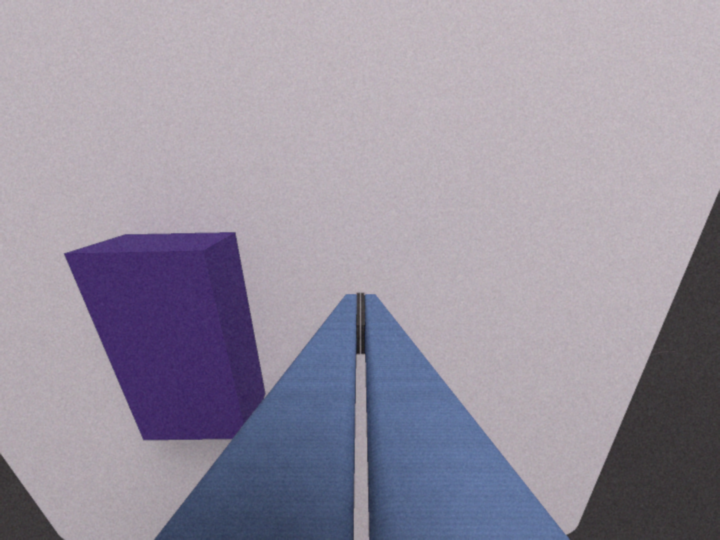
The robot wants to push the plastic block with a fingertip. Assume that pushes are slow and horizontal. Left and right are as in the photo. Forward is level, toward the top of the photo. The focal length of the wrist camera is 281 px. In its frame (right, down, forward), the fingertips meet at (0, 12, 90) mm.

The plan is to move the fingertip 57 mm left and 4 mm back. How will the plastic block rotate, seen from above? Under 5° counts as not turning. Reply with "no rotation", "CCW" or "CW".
CCW
